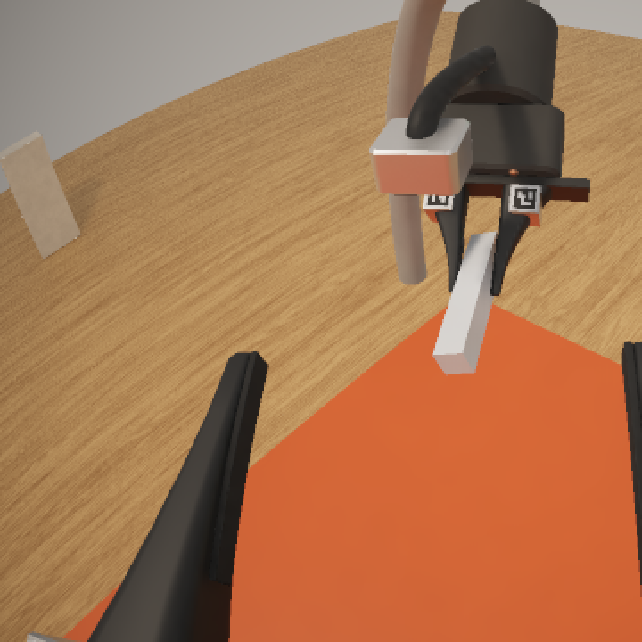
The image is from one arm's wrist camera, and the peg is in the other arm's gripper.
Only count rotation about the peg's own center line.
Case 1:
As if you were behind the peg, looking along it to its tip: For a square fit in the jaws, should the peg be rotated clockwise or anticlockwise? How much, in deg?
16 degrees anticlockwise
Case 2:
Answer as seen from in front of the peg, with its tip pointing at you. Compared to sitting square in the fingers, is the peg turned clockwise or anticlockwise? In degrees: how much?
16 degrees anticlockwise
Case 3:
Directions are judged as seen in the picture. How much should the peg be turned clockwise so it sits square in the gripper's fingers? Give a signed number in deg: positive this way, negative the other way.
16
